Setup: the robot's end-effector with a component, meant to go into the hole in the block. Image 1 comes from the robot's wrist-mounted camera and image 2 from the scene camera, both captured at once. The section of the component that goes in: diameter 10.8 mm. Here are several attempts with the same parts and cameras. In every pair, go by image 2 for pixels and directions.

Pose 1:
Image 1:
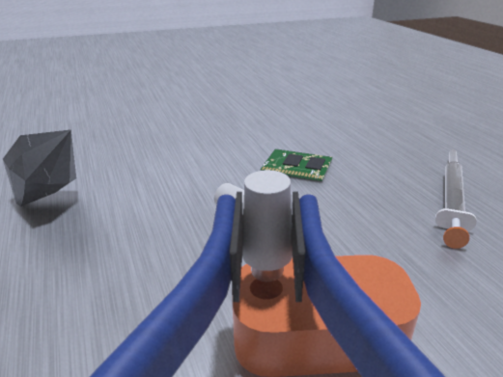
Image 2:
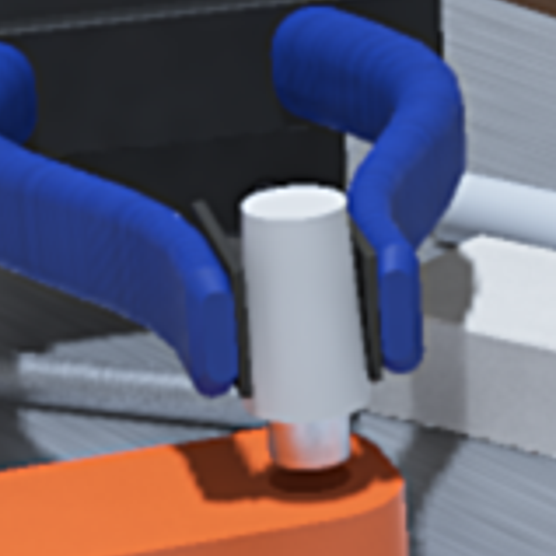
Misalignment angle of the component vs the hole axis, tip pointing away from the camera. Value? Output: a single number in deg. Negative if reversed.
-1
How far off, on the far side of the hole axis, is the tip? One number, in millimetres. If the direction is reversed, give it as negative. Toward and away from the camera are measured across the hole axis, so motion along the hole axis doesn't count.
-3.2
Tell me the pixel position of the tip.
(310, 454)
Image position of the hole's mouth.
(309, 477)
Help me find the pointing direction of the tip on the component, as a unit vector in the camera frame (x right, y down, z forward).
[0.06, 0.92, 0.38]

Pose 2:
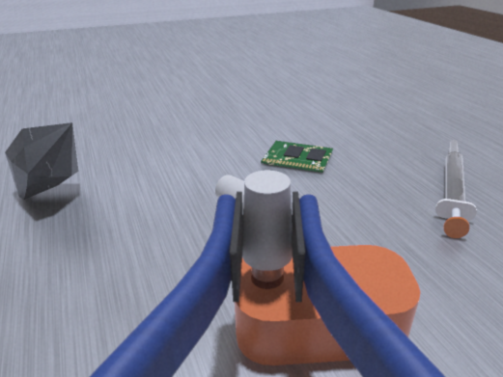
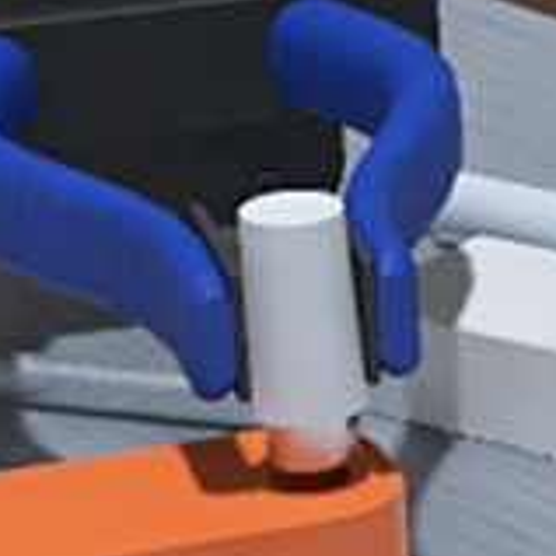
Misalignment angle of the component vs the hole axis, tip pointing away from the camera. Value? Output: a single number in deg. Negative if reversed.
0
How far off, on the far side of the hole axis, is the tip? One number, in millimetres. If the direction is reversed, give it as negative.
0.0
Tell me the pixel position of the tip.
(308, 457)
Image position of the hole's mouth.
(309, 477)
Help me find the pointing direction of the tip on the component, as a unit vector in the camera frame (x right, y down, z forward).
[0.06, 0.92, 0.39]

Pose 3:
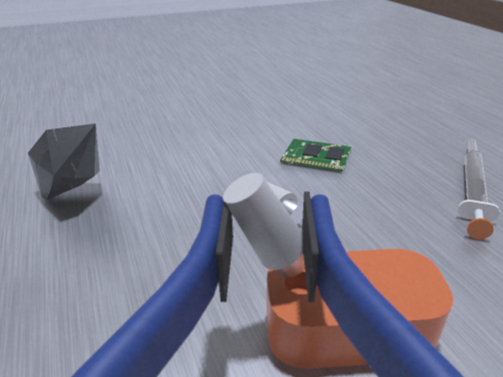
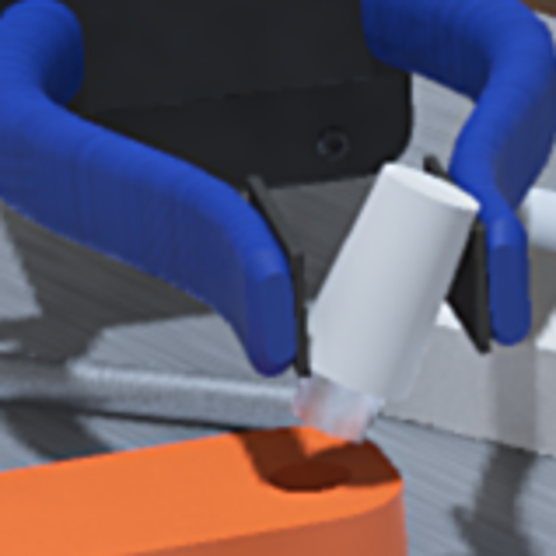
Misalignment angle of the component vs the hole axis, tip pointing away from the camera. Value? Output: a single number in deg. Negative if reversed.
-6
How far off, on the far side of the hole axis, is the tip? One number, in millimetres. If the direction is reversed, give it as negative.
0.1
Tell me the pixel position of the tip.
(327, 424)
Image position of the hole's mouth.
(309, 477)
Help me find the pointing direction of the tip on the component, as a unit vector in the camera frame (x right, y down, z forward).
[-0.39, 0.88, 0.27]

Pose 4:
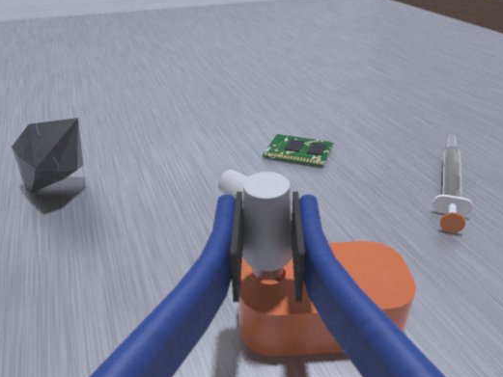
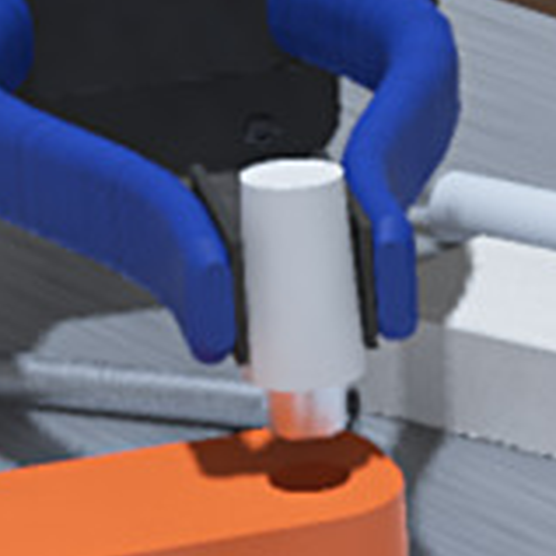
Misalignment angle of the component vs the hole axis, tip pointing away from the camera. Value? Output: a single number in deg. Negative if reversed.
-3
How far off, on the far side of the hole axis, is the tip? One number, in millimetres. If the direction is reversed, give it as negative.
4.1
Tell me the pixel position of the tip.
(306, 425)
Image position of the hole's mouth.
(309, 477)
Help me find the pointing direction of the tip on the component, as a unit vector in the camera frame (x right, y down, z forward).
[0.06, 0.94, 0.35]

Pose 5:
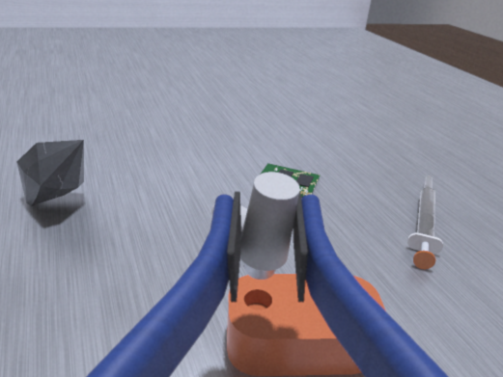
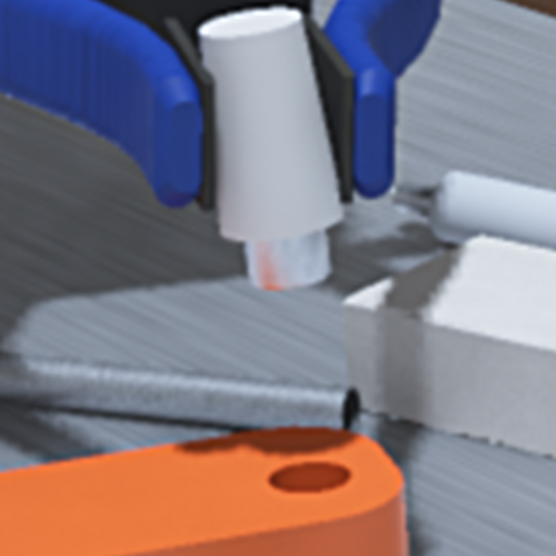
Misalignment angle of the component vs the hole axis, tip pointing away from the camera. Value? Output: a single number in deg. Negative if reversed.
-4
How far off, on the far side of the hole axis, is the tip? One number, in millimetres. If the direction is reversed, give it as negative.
9.7
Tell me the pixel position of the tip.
(291, 277)
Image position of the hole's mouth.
(309, 477)
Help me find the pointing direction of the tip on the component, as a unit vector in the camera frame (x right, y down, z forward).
[0.15, 0.93, 0.33]

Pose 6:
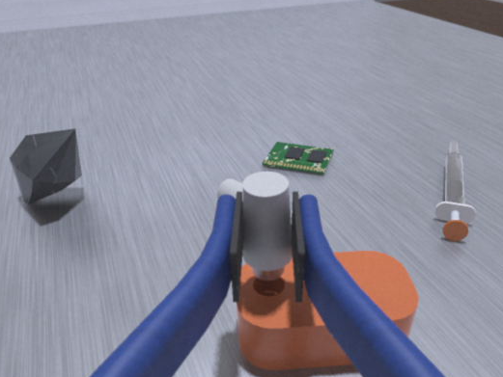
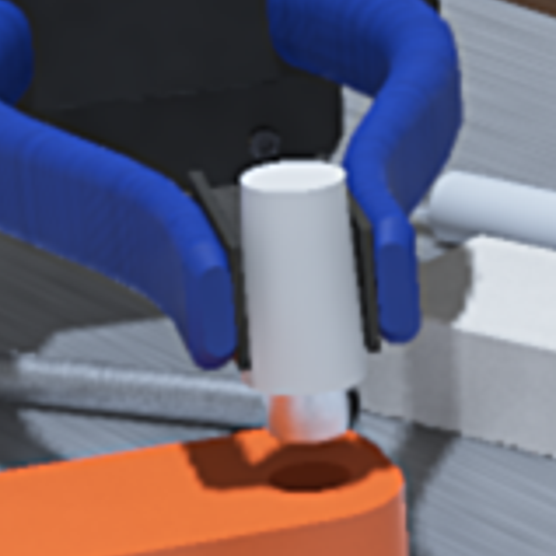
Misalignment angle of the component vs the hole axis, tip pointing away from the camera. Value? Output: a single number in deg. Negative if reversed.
-2
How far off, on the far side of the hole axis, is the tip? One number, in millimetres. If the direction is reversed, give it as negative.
-0.1
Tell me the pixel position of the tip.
(307, 429)
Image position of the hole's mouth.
(309, 477)
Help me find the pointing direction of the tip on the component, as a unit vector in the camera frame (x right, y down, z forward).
[0.05, 0.93, 0.36]
